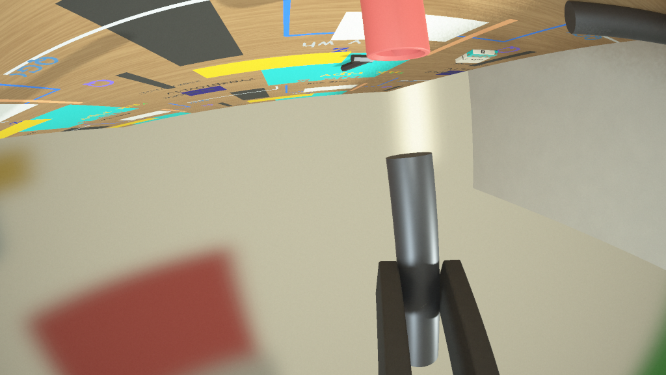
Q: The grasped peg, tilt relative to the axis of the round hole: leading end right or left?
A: Left

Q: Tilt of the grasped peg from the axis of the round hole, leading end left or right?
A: Left

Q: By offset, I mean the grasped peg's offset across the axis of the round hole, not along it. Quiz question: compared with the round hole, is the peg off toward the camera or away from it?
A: Toward it

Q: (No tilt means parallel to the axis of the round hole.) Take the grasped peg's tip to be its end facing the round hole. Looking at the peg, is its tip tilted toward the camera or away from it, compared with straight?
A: away

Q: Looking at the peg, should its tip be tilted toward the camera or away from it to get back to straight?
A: toward

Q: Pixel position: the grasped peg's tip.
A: (408, 155)

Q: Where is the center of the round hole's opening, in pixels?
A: (398, 55)

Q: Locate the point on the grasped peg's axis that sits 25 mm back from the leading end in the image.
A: (414, 213)

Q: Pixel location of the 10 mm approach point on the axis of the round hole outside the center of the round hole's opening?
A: (400, 77)

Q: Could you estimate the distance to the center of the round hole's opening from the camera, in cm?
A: 13.1 cm

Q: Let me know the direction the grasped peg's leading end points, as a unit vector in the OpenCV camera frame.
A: [-0.14, -0.98, -0.16]

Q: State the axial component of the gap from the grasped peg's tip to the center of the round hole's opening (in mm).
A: 42.9

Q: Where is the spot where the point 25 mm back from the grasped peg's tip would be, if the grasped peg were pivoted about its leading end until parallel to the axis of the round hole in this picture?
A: (411, 212)

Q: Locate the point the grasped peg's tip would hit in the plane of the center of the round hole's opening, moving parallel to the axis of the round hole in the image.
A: (400, 52)

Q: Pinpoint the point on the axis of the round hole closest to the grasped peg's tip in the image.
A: (406, 153)

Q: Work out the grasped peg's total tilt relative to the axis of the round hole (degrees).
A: 4
